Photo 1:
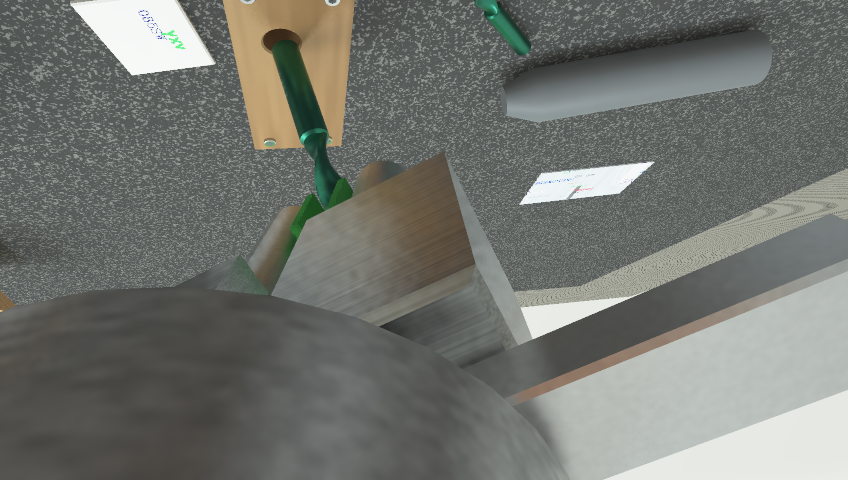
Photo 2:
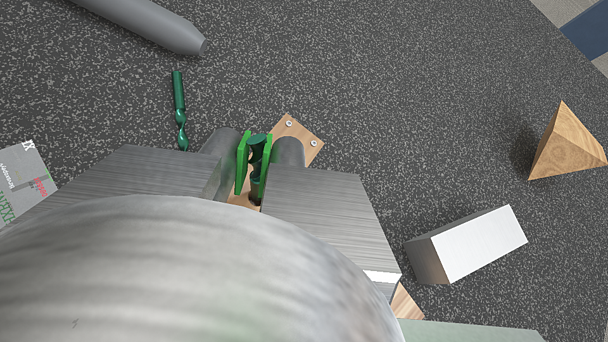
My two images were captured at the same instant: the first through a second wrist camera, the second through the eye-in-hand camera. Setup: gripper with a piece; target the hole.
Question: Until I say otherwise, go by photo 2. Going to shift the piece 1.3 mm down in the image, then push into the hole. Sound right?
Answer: Not yet. Swing the piece's rear end 12 degrees right, pivoting on its leading end. Then make that move, and guide it straight in.
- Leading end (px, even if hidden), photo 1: (284, 48)
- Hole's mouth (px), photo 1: (281, 43)
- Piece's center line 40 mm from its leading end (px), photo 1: (326, 172)
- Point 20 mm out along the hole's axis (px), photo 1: (287, 108)
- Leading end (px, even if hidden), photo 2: (258, 194)
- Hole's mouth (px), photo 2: (257, 197)
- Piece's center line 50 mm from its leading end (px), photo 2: (257, 159)
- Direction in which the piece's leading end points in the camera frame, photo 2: [-0.14, 0.36, 0.92]
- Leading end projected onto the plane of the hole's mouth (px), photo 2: (257, 195)
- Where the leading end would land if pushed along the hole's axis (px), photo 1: (284, 46)

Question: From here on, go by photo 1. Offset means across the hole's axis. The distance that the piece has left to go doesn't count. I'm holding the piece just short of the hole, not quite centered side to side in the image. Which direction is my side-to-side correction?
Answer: Leftward.

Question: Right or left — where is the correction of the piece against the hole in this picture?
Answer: Left

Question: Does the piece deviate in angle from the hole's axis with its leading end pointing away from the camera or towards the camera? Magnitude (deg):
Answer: Away, 7 degrees

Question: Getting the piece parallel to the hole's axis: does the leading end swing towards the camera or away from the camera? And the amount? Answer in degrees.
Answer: Towards, 7 degrees
